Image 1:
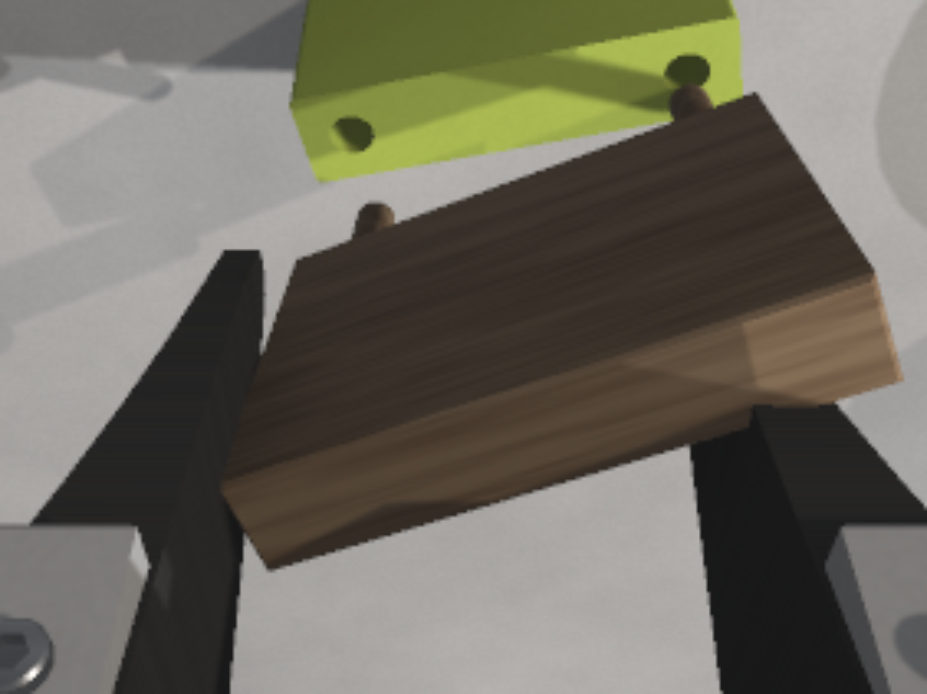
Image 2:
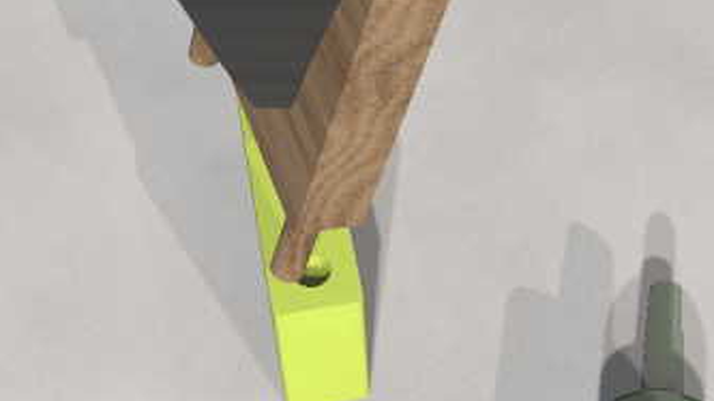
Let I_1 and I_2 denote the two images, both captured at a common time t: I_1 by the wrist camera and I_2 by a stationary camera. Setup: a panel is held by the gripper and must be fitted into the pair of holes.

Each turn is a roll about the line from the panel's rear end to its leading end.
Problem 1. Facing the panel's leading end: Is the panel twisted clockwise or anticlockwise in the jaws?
Clockwise
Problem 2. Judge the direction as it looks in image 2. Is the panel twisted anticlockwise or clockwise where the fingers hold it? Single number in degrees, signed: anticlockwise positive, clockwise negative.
22
